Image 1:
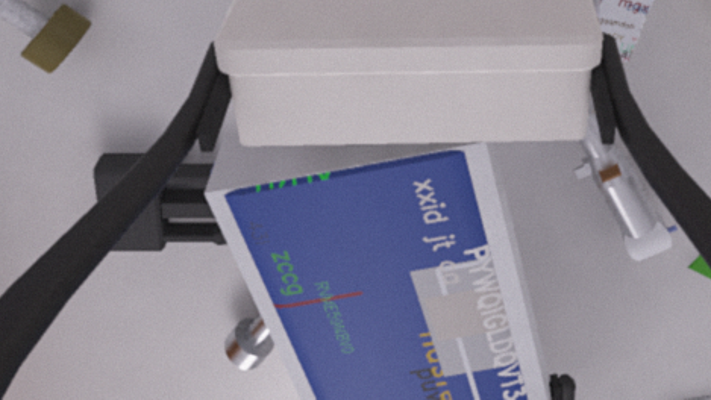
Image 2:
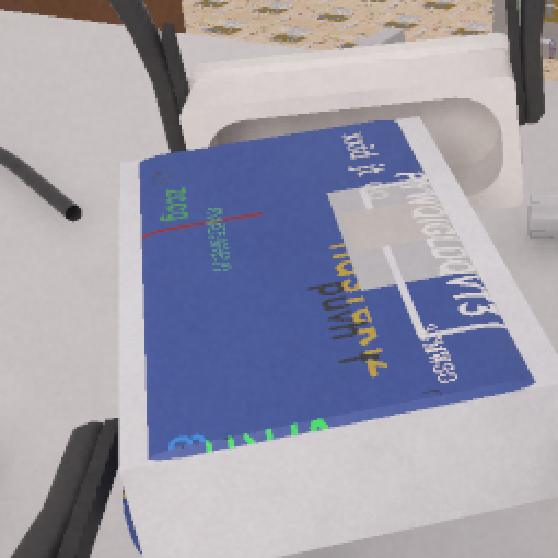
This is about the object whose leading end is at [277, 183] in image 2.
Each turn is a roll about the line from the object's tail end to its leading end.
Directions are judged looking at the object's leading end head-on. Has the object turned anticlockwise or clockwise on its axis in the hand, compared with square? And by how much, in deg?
5 degrees clockwise
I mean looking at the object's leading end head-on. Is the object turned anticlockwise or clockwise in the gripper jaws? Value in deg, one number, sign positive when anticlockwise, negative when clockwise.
-5
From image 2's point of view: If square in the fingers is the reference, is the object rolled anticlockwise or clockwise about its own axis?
Anticlockwise
